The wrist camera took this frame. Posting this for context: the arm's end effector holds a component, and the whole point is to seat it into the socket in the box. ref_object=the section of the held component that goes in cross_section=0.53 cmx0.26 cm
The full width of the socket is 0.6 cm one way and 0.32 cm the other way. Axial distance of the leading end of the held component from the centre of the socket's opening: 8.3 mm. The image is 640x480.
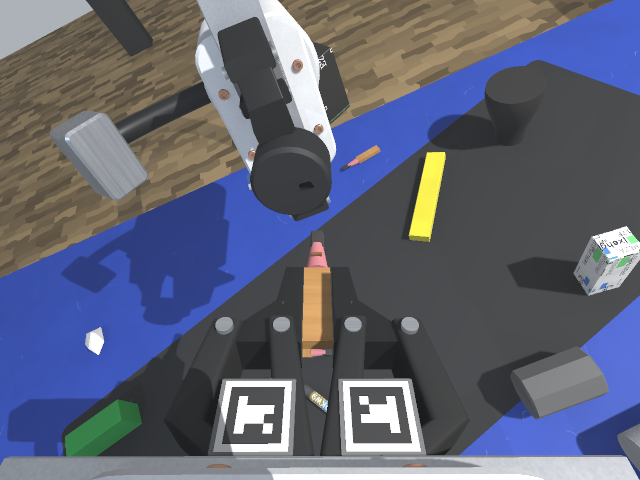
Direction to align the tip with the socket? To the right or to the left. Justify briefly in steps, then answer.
Tip at (316, 232), socket at (305, 186)
Gap along the axis ≈ 8.3 mm
Pushed straight in, it lands at (316, 218)
Its miss has a component of 11.5 px to the right
Scale that way ≈ 2.64 px/mm
Offset = 11.5 / 2.64 = 4.4 mm
=> Left
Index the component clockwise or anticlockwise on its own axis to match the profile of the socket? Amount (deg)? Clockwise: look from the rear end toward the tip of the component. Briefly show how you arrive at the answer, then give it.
Across its tip, its midline runs from (310, 232) to (323, 232)
Matched to the socket, that would run from (310, 234) to (323, 231)
So it's rolled about 17° clockwise
=> Anticlockwise, 17 degrees
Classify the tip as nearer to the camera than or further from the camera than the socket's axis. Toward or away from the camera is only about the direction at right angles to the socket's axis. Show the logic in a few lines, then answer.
Tip at (316, 232), socket at (305, 186)
Gap along the axis ≈ 8.3 mm
Pushed straight in, it lands at (316, 218)
Its miss has a component of 32.3 px further from the camera
Scale that way ≈ 2.11 px/mm
Offset = 32.3 / 2.11 = 15.3 mm
=> Further
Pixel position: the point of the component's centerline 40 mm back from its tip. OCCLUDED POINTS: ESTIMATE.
(317, 321)
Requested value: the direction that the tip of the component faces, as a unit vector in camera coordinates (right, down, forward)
[-0.01, -0.68, 0.73]
